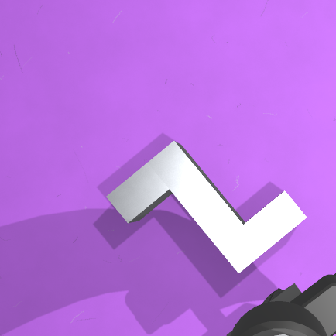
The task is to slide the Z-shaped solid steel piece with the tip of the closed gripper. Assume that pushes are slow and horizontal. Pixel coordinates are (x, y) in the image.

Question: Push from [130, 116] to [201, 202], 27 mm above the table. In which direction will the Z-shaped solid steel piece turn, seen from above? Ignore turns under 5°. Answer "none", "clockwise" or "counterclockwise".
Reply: none
